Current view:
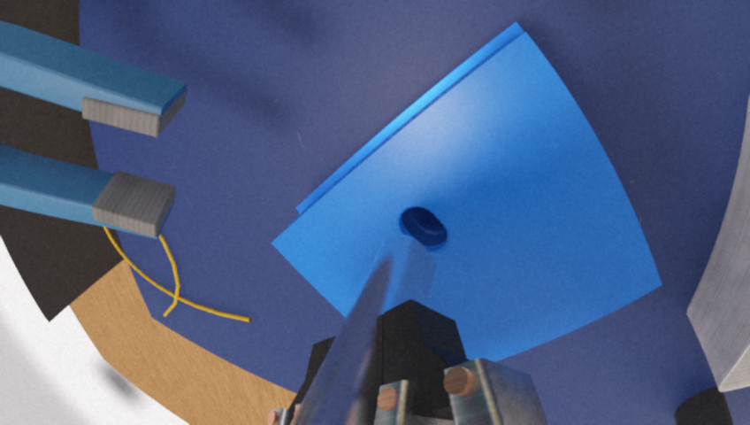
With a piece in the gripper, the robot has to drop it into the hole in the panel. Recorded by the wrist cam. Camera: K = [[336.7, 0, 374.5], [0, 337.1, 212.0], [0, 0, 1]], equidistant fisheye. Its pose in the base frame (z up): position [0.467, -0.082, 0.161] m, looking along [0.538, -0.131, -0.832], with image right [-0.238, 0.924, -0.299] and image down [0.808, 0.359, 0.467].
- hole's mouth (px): [422, 231]
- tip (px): [408, 260]
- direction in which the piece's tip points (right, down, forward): [0.28, -0.46, 0.84]
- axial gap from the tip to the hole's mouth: 19 mm
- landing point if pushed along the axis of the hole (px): [419, 230]
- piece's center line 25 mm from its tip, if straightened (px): [388, 311]
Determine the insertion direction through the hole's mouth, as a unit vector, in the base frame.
[0.00, 0.00, -1.00]
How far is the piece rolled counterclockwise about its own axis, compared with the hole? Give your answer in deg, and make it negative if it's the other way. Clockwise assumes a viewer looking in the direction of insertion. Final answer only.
+1
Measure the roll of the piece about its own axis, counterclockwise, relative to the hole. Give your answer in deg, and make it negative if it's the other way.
+1
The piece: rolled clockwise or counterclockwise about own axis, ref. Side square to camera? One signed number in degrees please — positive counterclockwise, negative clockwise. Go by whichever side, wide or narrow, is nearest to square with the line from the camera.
-33
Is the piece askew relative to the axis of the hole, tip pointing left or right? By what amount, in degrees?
1 degree left
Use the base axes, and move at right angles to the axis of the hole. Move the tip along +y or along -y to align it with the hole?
+y
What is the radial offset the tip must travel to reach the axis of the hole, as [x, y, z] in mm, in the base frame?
[0.0, 1.2, 0.0]
